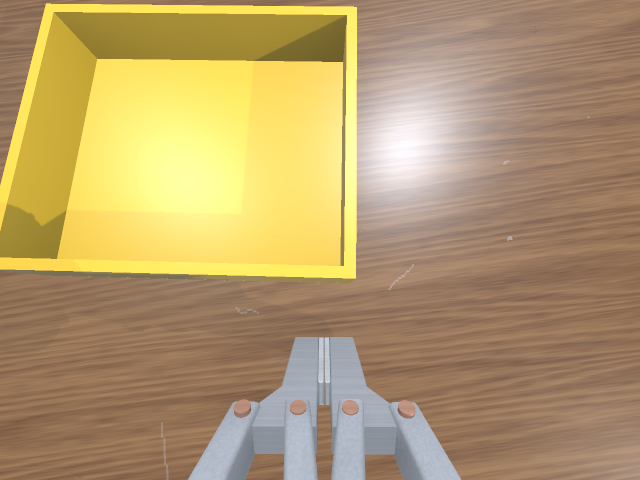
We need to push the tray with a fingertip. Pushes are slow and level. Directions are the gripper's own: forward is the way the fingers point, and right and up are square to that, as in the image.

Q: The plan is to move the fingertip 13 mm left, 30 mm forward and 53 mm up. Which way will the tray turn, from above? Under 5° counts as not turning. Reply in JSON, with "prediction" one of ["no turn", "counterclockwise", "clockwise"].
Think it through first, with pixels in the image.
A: The push goes from (324, 347) to (293, 197).
In the image, it goes mostly up.
The center of mass is at (204, 151). Projected to the push's height, it's at (207, 155).
The push's line passes right of the center of mass.
Pushing up, right of the center of mass, turns it counterclockwise.
Answer: {"prediction": "counterclockwise"}

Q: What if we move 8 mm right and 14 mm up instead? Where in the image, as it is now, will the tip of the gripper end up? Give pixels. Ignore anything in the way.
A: (345, 316)

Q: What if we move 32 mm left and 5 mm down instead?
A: (241, 357)
